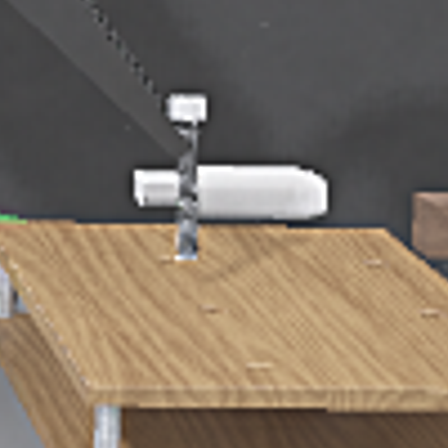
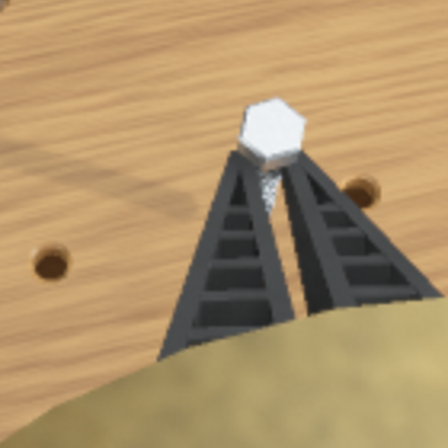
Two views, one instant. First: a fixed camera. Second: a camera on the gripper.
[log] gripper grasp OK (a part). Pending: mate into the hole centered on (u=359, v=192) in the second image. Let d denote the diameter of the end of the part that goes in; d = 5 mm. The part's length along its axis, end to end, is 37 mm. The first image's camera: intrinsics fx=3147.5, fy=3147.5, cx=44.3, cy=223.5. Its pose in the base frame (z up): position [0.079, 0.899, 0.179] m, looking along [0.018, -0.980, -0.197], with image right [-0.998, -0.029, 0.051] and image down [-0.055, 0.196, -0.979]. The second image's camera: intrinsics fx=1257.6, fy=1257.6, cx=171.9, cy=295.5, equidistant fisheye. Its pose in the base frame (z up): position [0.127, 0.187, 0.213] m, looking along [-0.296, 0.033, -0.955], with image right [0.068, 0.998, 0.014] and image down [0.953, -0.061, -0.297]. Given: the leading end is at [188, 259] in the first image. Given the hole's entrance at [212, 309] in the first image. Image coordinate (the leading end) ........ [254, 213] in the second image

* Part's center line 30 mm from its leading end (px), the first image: [187, 126]
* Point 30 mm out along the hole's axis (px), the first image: [220, 174]
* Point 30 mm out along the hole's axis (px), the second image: [392, 111]
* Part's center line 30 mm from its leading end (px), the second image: [268, 145]
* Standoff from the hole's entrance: 7 mm
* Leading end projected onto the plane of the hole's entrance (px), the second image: [251, 230]
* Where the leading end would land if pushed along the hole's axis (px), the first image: [186, 289]
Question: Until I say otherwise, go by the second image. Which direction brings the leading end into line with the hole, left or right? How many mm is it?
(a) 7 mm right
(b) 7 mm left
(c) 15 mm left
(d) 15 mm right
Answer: d
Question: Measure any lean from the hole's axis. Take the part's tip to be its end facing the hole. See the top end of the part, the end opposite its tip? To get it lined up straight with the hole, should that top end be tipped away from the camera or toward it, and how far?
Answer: Away from the camera, 4 degrees.
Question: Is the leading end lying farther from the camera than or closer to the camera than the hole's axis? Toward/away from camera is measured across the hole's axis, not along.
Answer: Closer
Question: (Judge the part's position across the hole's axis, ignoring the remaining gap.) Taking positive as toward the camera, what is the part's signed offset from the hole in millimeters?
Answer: +12 mm
